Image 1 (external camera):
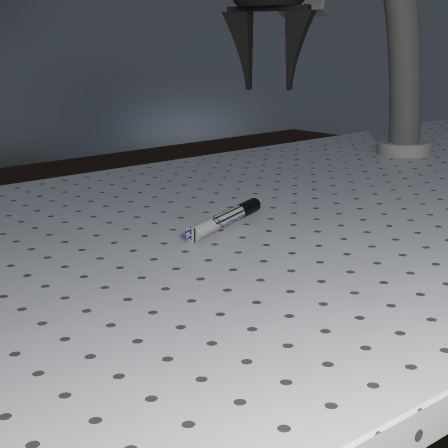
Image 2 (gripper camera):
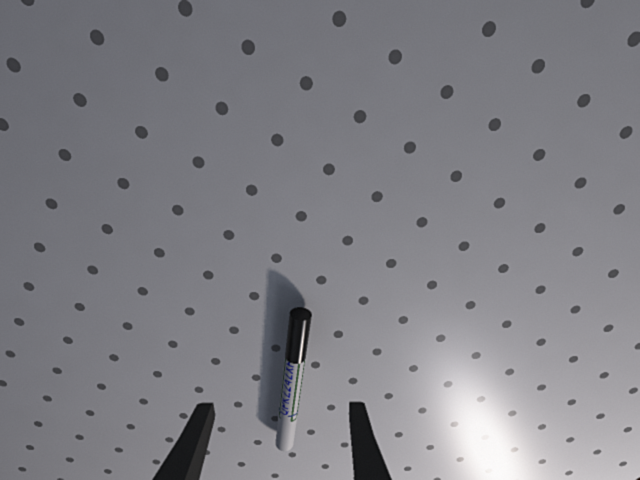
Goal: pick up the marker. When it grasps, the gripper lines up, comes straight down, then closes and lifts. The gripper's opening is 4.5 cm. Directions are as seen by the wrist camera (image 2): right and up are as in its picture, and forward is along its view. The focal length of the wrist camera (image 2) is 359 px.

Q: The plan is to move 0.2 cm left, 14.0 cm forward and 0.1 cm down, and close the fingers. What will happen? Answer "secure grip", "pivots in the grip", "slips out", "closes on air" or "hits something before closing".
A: secure grip

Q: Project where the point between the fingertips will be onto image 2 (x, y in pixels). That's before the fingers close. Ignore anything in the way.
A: [300, 318]
